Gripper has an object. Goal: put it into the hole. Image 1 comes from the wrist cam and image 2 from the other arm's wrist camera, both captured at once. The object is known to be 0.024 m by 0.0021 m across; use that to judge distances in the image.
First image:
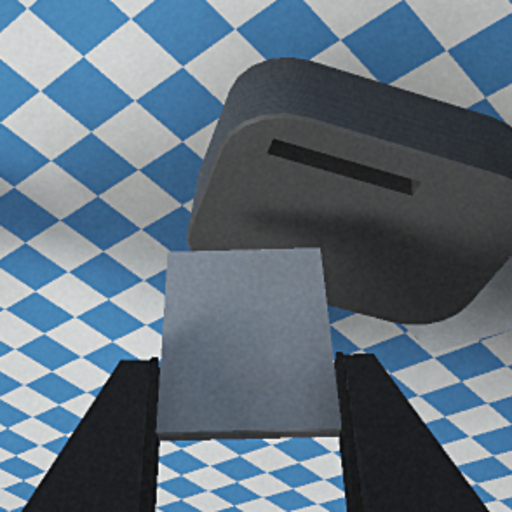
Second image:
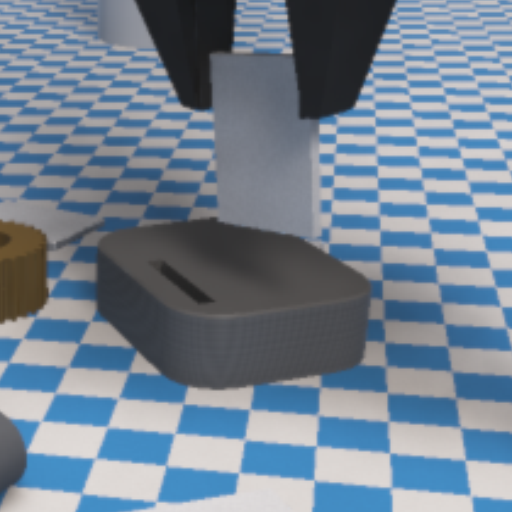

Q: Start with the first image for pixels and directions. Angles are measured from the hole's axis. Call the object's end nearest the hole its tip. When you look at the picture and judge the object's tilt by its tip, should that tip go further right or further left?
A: The tip should go further right.
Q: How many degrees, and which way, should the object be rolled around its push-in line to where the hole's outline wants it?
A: 18° clockwise.
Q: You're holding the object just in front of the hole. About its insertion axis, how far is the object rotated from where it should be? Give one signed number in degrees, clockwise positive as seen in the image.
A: -18°
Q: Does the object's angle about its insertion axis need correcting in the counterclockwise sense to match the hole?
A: No.
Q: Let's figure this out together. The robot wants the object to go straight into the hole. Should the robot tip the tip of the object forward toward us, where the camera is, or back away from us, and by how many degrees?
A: Forward toward us, 2 degrees.
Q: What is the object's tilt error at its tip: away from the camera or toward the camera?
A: The tip is off by 2° away from the camera.
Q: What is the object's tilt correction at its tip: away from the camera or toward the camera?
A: The tip needs 2° toward the camera.
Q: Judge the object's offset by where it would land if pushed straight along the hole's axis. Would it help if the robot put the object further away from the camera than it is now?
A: No
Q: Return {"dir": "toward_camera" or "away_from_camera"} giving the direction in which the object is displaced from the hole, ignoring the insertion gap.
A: {"dir": "away_from_camera"}
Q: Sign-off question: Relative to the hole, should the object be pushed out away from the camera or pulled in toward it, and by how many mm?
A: In toward the camera, 8.0 mm
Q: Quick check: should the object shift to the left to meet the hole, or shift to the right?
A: It should shift to the right.
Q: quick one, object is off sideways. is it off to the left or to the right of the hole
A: to the left
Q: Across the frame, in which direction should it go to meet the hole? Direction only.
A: right
